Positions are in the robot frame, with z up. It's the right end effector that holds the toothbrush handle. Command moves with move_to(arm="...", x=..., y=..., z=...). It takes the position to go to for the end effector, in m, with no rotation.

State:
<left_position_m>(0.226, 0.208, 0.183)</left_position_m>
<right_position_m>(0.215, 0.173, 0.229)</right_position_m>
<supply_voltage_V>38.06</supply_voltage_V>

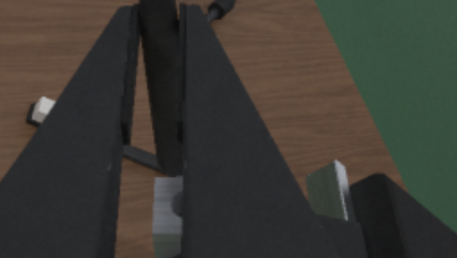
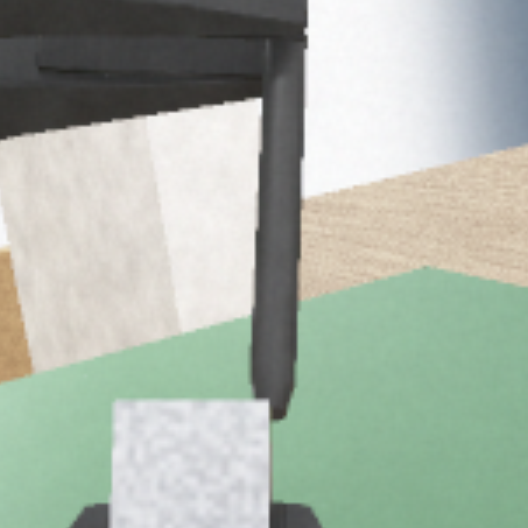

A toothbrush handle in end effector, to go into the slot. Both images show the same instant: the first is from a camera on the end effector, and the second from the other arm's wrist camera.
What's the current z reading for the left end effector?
0.183
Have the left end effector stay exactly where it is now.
move_to(arm="left", x=0.226, y=0.208, z=0.183)
